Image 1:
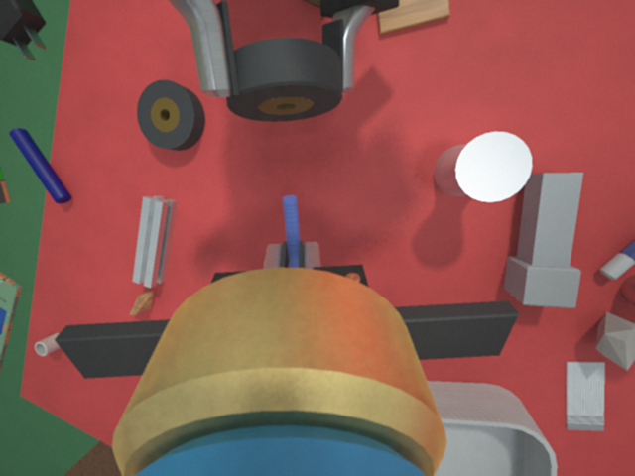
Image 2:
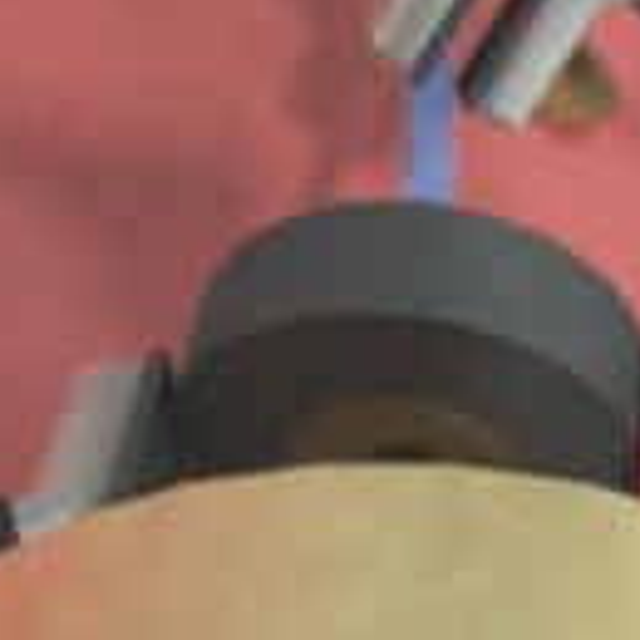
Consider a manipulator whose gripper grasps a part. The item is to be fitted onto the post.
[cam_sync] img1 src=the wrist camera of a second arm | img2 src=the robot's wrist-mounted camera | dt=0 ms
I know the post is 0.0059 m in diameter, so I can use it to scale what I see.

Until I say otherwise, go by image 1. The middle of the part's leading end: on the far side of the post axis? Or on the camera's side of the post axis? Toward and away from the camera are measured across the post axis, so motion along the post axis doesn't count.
Camera's side
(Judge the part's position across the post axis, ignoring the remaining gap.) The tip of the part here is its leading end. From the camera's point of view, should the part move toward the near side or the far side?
Toward the far side.
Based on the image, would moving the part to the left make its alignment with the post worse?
No
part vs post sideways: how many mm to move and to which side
1.5 mm, left
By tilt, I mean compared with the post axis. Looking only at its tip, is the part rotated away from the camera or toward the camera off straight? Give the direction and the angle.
Toward the camera, 17°
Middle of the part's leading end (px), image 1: [285, 106]
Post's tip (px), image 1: [289, 197]
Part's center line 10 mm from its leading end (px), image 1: [283, 77]
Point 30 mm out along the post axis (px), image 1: [282, 120]
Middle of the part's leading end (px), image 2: [423, 352]
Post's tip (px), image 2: [429, 189]
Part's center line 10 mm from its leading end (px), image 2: [408, 441]
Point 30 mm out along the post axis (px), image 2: [428, 344]
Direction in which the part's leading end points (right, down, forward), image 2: [0.11, -0.74, 0.66]
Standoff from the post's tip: 34.7 mm
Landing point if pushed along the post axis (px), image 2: [425, 170]
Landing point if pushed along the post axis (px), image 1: [293, 198]
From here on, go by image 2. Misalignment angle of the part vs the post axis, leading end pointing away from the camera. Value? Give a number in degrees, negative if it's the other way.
-15
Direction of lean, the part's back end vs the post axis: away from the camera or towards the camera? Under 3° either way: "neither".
Away
